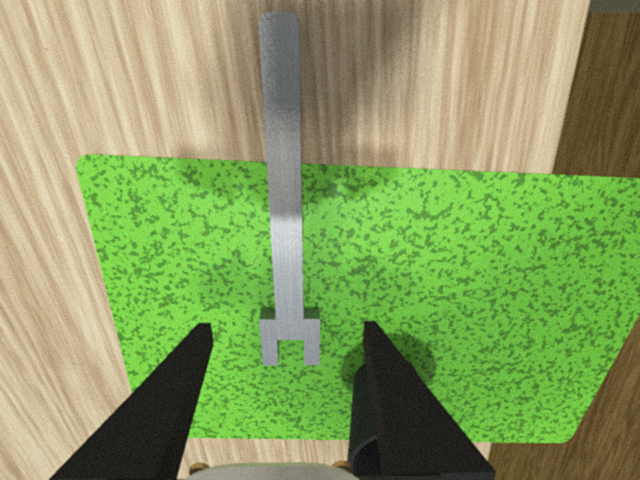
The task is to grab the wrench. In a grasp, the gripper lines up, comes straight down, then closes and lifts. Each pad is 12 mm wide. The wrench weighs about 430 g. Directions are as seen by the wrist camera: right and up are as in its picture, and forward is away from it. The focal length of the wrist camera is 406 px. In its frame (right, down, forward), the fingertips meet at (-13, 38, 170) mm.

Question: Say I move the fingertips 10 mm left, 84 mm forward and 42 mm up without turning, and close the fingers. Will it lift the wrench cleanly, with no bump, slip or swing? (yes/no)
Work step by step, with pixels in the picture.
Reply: Open fingertips: (232, 234) and (332, 234)
Their height above the table: 5 mm
Way in: clear.
The fingers overlap it by 6 mm from their tips.
Width at the pads: 18 mm
Once gripped, the pads press on it head-on.
Weight: about 430 g
Center of mass: (287, 239), 4 mm horizontally from the middle of where it's gripped
The pads can hold that.
Answer: yes

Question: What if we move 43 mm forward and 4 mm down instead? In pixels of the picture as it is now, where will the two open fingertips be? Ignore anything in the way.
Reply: (234, 320) and (354, 319)

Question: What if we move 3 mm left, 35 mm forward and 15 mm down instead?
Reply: (225, 347) and (350, 345)
